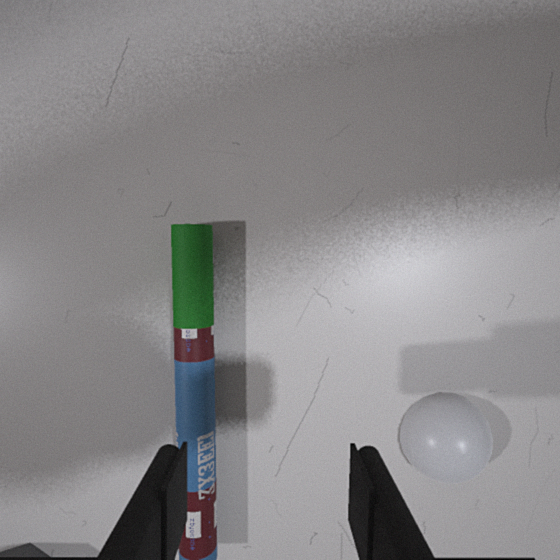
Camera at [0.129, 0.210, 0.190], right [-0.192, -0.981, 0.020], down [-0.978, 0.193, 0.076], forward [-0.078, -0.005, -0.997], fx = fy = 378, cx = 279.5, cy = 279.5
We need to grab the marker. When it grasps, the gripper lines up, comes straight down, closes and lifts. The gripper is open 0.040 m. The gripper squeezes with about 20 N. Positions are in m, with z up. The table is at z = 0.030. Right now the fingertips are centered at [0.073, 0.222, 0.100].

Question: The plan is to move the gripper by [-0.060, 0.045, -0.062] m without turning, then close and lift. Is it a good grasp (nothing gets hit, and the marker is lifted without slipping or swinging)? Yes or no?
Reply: Yes
